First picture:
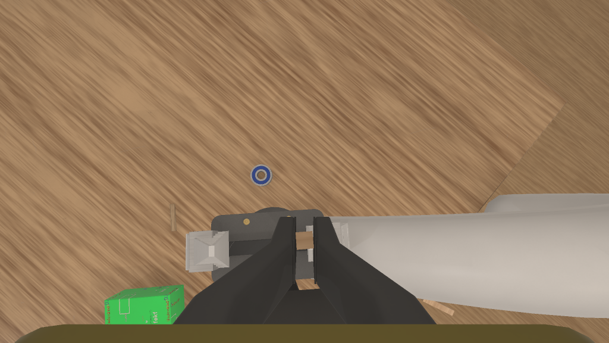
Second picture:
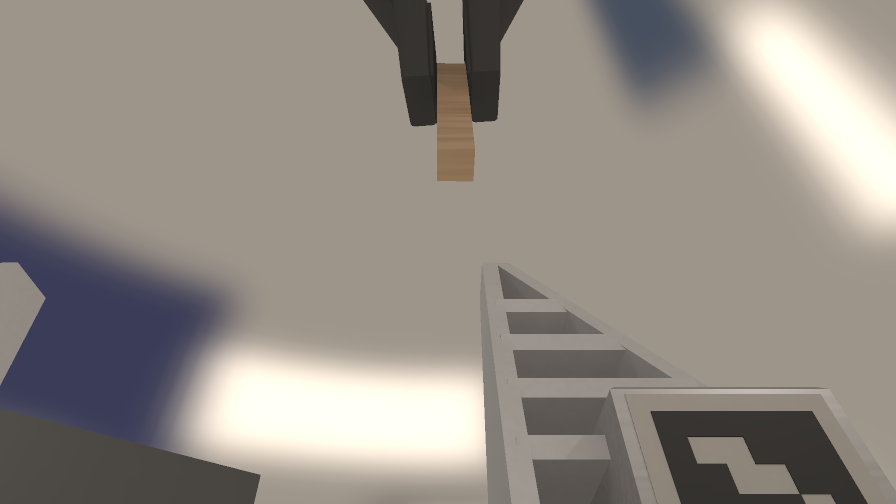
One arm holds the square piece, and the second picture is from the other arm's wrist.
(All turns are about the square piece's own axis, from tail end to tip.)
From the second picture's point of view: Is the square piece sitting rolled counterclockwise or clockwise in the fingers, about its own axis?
clockwise
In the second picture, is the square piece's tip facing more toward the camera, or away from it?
toward
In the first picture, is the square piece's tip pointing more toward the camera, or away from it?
away
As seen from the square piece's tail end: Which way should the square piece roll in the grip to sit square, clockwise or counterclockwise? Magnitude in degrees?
4° clockwise
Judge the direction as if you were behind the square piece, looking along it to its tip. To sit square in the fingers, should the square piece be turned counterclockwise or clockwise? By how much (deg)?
4° clockwise
